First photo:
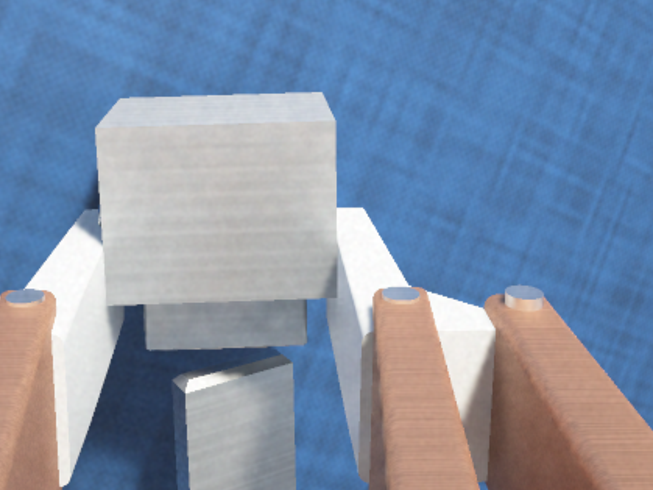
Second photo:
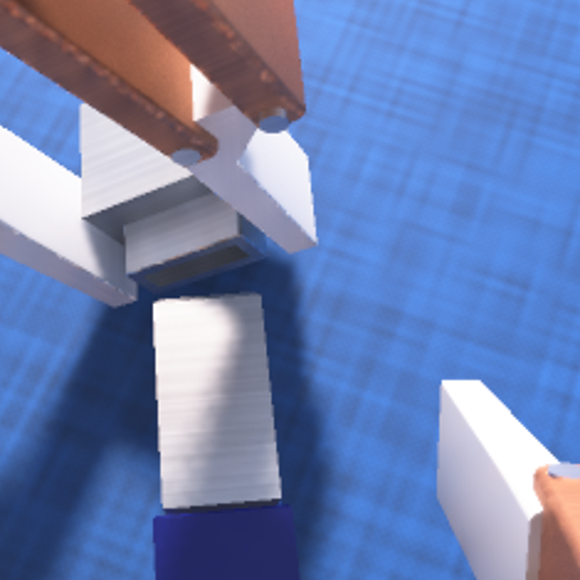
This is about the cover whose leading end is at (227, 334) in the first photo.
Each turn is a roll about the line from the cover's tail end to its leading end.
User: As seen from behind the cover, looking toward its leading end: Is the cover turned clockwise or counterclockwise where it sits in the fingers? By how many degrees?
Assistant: 0 degrees
